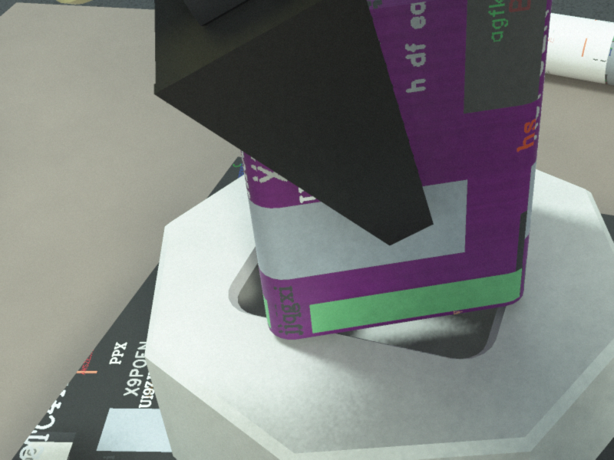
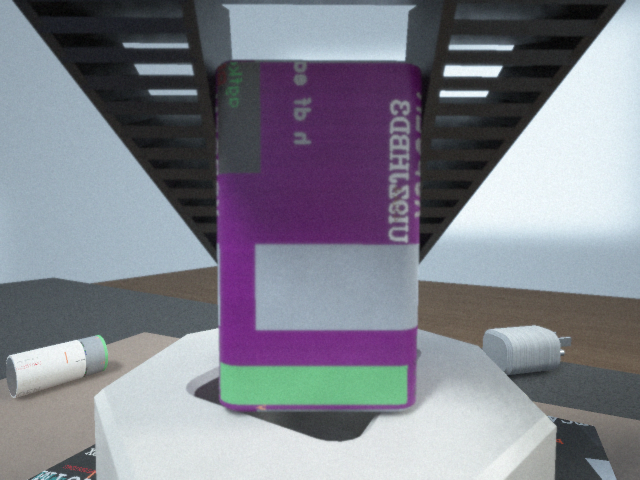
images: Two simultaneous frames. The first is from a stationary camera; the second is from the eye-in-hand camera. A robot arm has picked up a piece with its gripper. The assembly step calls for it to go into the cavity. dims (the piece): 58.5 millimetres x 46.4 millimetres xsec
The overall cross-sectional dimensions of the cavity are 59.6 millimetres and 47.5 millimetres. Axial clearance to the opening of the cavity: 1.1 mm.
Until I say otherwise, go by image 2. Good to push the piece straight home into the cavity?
Not yet. Twist the piece 29° clockwise, as seen from its back end. Then guide it straight in.
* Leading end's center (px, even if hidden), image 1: (380, 258)
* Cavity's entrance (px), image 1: (380, 261)
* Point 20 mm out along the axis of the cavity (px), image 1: (377, 195)
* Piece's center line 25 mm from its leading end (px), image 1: (377, 174)
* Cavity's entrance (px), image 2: (317, 365)
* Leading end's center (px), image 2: (317, 361)
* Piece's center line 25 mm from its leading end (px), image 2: (318, 279)
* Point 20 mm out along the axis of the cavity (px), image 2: (317, 300)
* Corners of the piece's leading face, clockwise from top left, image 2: (260, 332), (375, 332), (417, 411), (218, 411)
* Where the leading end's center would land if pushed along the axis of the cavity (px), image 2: (317, 364)
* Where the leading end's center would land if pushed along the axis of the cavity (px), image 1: (381, 261)
